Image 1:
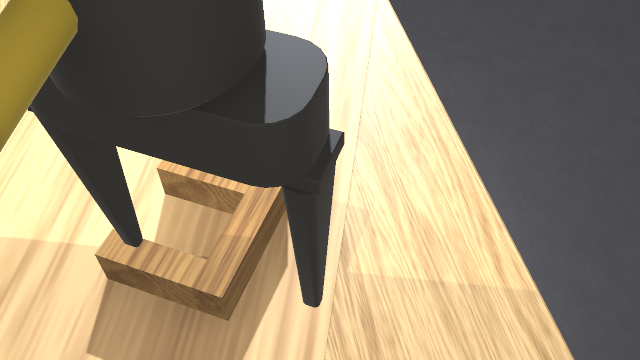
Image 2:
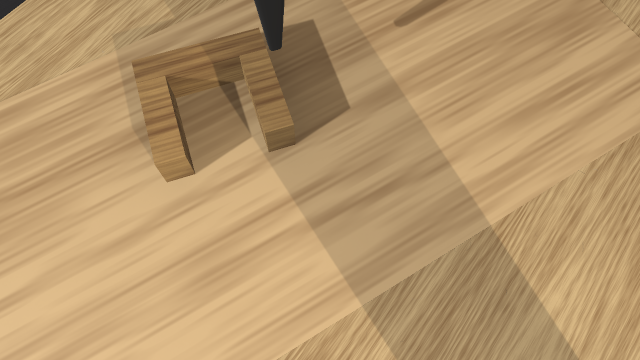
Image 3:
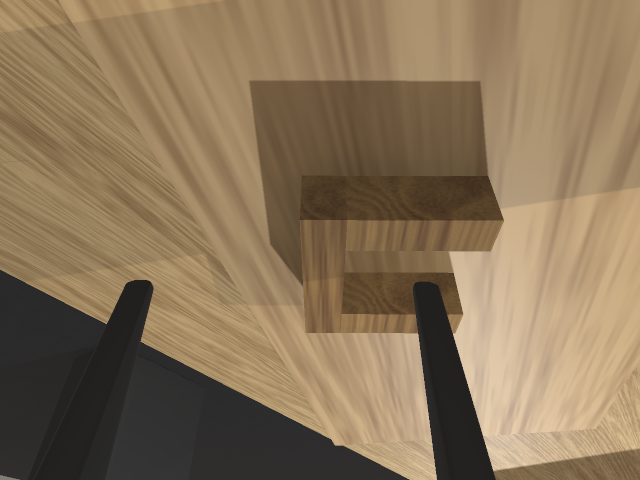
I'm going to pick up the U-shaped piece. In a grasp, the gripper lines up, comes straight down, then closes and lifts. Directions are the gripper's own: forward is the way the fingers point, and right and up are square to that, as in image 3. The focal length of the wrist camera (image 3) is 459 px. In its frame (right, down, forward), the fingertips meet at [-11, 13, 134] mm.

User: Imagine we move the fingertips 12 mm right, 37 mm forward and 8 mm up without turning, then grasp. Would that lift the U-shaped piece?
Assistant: No

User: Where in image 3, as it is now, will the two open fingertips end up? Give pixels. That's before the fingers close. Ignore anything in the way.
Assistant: [209, 181] and [439, 182]

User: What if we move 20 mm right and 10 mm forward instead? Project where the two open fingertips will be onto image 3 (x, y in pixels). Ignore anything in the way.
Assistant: [224, 257] and [472, 259]

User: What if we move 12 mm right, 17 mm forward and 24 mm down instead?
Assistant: [216, 284] and [430, 285]
